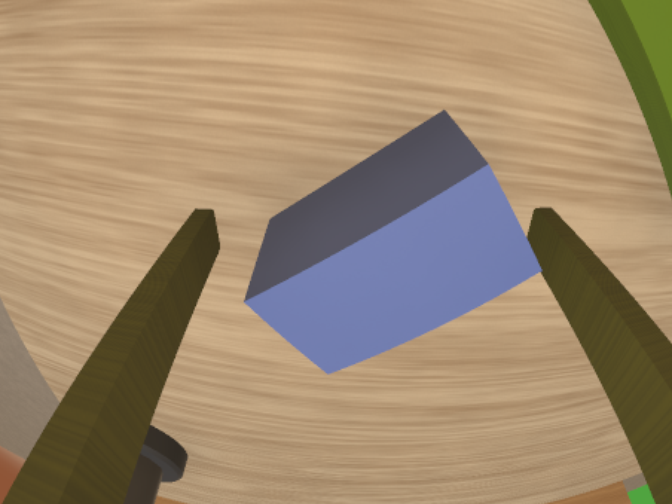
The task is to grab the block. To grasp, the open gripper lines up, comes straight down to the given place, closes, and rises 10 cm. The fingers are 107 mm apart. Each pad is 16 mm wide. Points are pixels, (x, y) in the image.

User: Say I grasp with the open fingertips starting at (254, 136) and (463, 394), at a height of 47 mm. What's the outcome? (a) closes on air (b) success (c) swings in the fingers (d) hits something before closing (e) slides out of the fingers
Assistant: a
